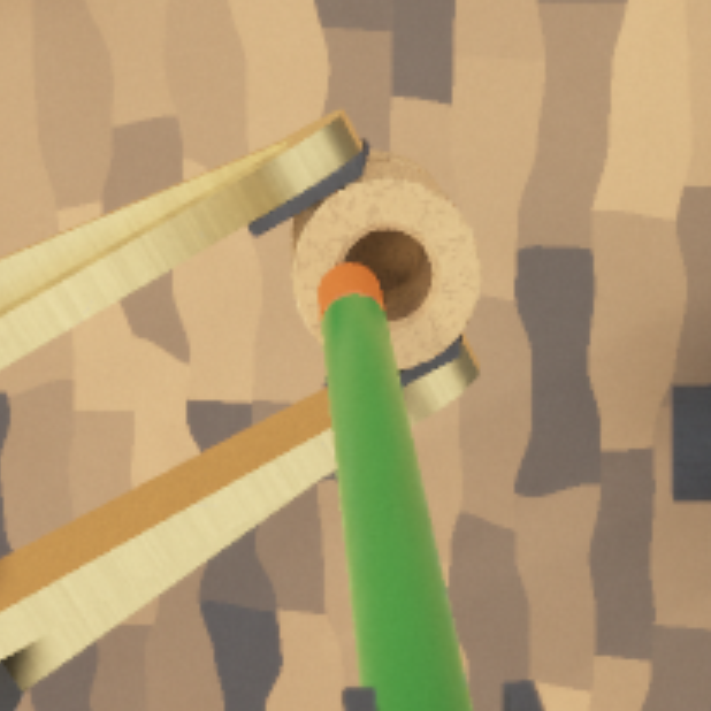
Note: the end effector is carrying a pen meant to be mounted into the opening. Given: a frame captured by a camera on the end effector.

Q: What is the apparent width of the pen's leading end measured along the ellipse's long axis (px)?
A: 46 px
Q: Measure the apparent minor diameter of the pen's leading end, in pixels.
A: 45 px
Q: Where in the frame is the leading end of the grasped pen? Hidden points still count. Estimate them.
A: (348, 292)
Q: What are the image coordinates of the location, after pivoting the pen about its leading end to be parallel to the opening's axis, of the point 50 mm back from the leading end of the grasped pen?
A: (365, 378)
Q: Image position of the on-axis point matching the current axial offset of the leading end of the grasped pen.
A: (387, 277)
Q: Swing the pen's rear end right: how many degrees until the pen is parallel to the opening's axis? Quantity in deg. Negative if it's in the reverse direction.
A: -0.9
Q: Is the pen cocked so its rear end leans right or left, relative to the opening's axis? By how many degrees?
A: right, 0.9°
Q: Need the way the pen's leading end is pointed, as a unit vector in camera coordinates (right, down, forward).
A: [-0.05, -0.49, 0.87]
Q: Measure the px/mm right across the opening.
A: 8.2
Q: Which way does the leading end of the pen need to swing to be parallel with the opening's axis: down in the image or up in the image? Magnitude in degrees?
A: down, 7.1°
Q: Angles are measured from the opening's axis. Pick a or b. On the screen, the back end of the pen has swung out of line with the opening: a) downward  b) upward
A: a
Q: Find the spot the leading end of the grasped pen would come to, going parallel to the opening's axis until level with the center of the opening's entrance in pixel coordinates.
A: (348, 291)
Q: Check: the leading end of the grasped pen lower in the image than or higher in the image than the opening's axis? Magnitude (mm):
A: lower, 2 mm
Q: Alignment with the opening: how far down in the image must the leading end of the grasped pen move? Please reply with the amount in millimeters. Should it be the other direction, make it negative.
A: -2
